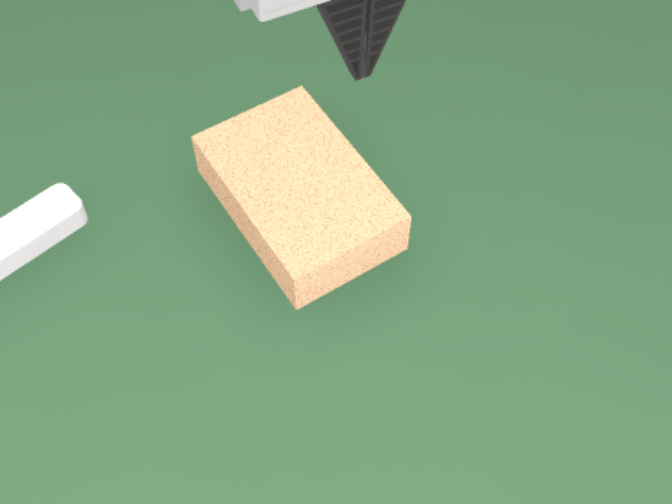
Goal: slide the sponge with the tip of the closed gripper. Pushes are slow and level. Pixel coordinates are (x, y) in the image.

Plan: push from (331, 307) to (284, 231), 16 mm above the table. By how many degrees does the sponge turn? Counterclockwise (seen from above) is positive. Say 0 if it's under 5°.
-13
